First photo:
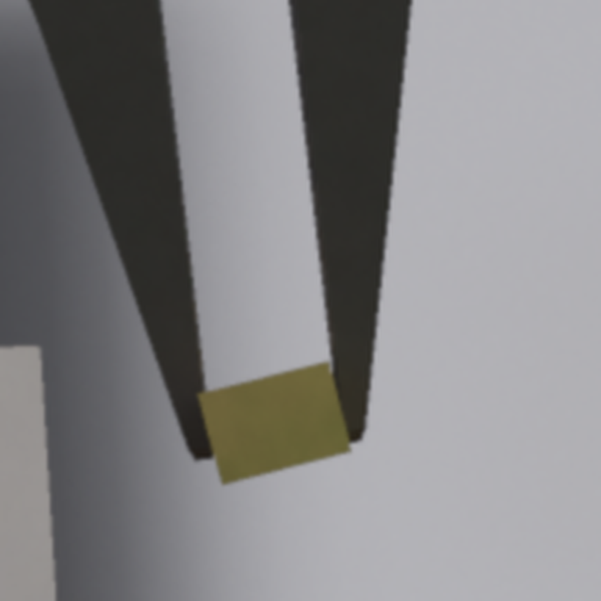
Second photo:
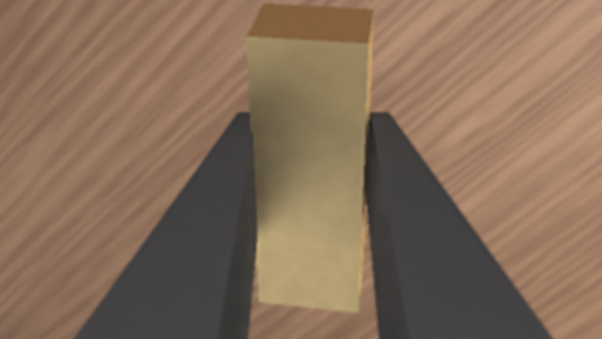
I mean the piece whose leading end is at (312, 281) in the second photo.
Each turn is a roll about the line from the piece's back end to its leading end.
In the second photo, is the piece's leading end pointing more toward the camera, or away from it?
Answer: Away
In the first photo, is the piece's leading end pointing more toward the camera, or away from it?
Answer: Toward
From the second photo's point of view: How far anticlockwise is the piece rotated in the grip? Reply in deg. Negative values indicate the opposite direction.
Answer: -8
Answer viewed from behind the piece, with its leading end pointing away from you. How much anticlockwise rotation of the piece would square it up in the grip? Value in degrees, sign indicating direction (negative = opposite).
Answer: 8
